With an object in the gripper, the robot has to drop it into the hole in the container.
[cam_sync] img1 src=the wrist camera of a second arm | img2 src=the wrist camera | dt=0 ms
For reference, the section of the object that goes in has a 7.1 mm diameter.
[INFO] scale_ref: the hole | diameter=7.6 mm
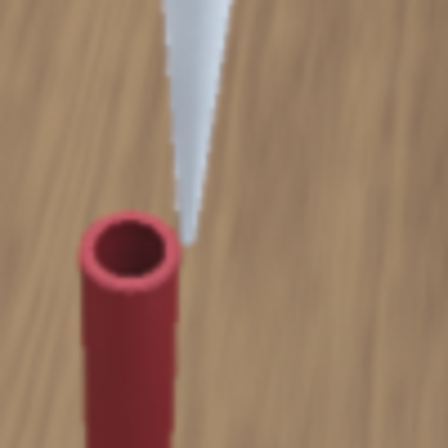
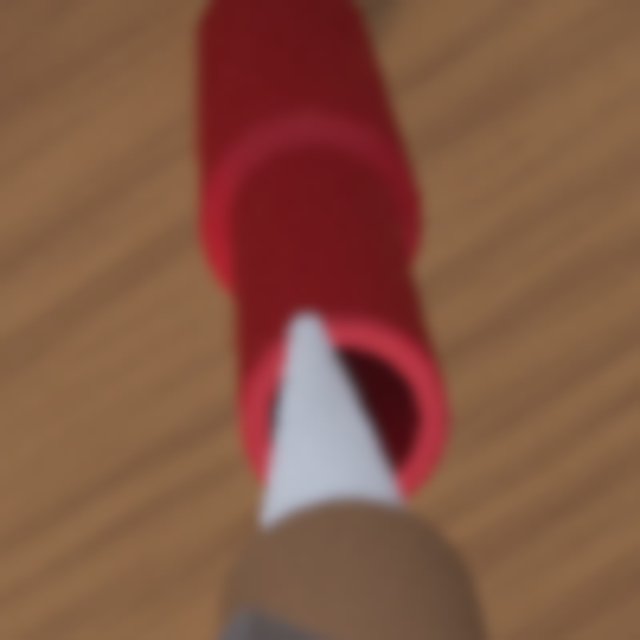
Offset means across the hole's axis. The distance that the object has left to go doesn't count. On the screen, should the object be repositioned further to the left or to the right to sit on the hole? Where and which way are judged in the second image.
It should be repositioned further to the right.
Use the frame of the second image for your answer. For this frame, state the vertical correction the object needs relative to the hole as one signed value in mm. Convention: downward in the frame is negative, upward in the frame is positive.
-5.8 mm
